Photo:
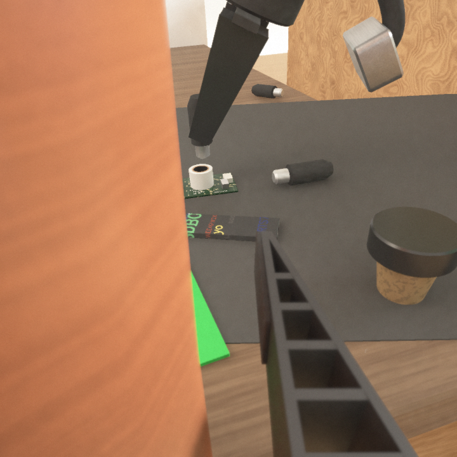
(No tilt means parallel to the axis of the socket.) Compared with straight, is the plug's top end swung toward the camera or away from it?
The top end is swung toward the camera.
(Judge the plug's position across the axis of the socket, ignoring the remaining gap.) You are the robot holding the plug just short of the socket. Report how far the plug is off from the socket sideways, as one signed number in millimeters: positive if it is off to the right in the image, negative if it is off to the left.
+3 mm
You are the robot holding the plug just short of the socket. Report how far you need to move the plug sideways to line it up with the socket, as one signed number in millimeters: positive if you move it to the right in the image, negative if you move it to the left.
-3 mm
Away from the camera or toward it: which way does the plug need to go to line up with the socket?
toward
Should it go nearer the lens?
Yes
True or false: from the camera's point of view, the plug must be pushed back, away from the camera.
False
